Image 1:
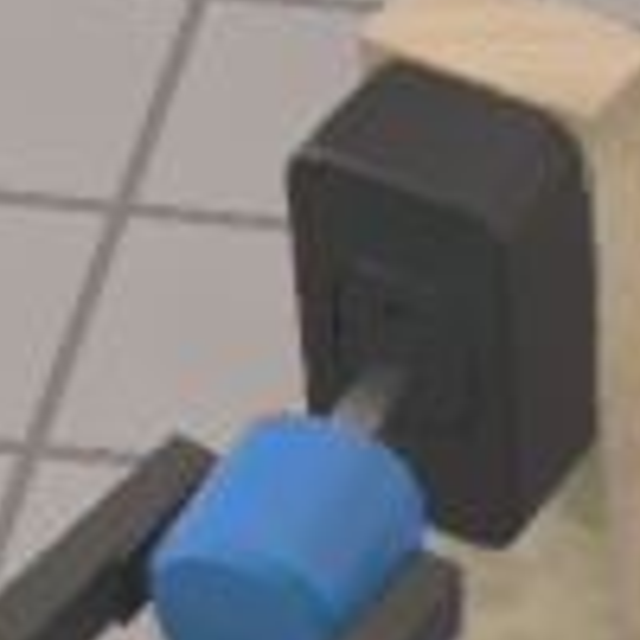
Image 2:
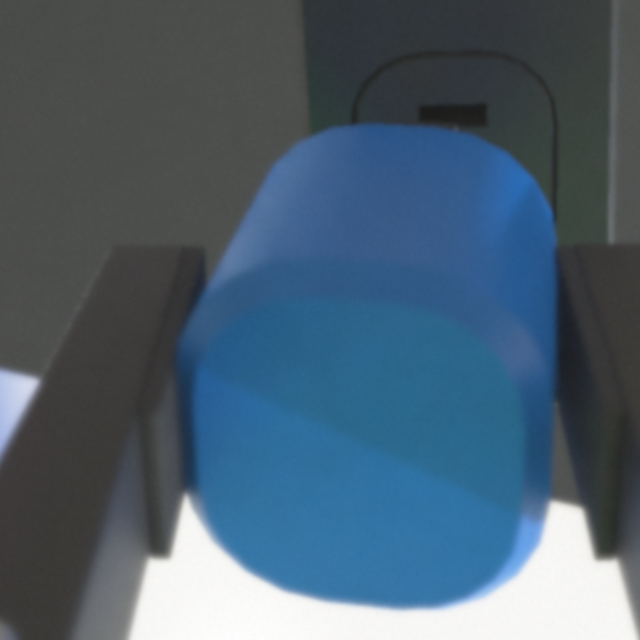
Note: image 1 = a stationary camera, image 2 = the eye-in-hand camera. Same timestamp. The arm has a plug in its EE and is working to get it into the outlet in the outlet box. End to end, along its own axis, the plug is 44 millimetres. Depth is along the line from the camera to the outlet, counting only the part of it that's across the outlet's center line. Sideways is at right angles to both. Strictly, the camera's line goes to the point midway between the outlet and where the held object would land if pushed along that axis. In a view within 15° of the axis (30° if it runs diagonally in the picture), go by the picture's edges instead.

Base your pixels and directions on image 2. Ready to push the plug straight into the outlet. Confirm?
No. Swing the plug's tail end 6.1° right, pivoting on its tip. Shift the plug 3.1 mm right and 1.7 mm to the far side. Then guide it straight in.
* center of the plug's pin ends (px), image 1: (396, 401)
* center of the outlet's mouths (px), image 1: (404, 350)
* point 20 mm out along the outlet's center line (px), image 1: (321, 445)
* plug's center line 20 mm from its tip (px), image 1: (327, 504)
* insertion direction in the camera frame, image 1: [0.44, -0.58, 0.68]
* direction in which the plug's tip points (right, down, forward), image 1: [0.34, -0.62, 0.71]
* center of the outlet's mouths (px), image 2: (454, 170)
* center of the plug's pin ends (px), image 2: (425, 185)
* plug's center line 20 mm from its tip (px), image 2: (400, 282)
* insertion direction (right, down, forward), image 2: [0.06, -0.31, 0.95]
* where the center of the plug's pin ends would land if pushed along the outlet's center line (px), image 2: (424, 156)
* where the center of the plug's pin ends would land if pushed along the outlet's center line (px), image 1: (425, 368)
